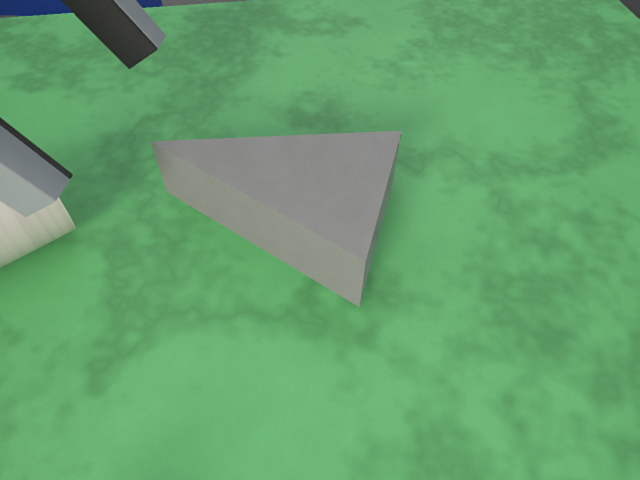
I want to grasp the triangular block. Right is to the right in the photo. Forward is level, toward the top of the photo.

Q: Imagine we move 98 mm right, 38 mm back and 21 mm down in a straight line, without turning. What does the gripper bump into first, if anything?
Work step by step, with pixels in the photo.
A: Path of the gripper's tip: (105, 114) to (380, 234)
Height above the table: 45 mm to 24 mm
After 74 mm, a finger hits the triangular block at (302, 135).
Answer: The triangular block
